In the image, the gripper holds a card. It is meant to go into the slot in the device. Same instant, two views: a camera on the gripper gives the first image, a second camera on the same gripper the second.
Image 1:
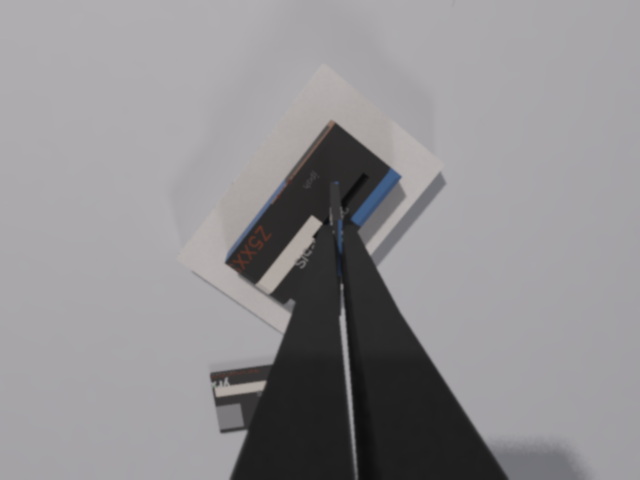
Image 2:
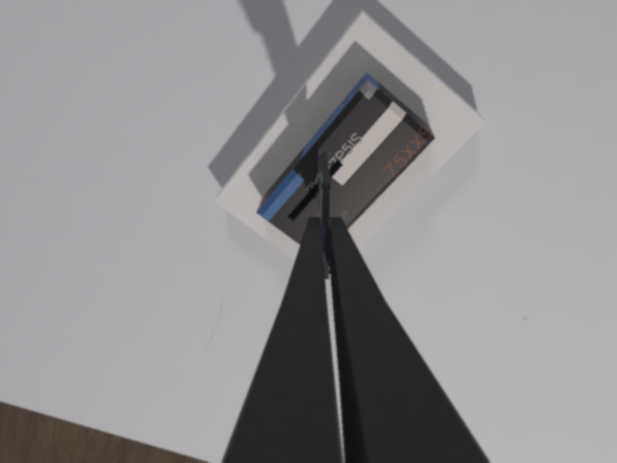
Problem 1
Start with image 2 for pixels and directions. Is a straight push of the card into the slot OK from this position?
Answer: Not yet. Swing the card's rear end 4° left and 7° away from the camera, pivoting on its leading end. Roll it 39° clockwise, as seen from its rear end. Move the card 2.3 mm left and 3.2 mm away from the camera. Then guide it straight in.
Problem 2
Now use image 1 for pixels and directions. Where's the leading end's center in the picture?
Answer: (333, 223)
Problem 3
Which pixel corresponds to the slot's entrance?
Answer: (340, 207)
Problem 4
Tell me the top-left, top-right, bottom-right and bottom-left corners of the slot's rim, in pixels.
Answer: (363, 172), (369, 177), (317, 241), (311, 237)
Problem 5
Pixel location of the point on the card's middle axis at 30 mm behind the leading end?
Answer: (337, 265)
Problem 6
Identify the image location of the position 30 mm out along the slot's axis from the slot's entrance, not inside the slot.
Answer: (354, 232)
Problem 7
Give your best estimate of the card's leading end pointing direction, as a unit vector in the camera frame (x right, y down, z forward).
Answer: [0.00, -0.35, 0.94]
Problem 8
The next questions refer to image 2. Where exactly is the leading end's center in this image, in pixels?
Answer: (322, 193)
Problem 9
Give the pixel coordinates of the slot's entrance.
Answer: (314, 191)
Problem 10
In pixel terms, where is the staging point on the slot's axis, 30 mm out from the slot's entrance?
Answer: (306, 236)
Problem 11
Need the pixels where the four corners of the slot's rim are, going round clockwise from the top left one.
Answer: (337, 159), (343, 164), (293, 221), (287, 216)
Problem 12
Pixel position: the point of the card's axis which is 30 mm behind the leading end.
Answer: (325, 230)
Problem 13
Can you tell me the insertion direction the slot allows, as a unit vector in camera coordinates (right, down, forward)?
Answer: [0.08, -0.45, 0.89]
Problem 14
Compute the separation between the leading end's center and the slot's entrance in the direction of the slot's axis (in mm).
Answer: 8.1 mm
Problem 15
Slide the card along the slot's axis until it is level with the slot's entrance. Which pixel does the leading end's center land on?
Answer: (323, 182)
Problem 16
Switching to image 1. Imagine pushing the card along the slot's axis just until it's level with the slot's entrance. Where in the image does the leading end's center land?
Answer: (331, 217)
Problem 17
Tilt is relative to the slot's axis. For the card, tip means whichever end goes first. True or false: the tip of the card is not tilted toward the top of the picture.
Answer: False
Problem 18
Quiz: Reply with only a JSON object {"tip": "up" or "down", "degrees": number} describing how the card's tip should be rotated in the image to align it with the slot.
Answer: {"tip": "down", "degrees": 6}
